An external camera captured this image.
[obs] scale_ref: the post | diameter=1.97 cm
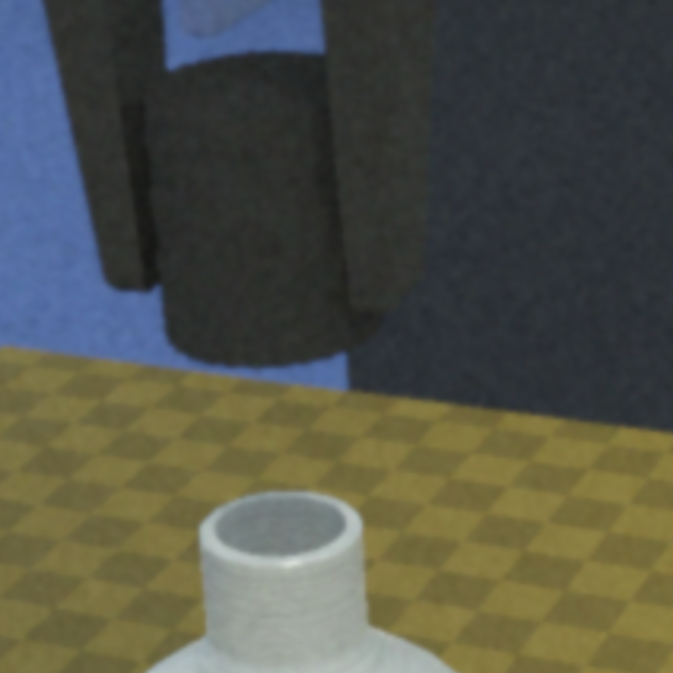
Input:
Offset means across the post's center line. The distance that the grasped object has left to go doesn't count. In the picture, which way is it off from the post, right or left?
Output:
right

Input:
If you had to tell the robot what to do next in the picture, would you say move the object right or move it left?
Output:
I'd say move it left.
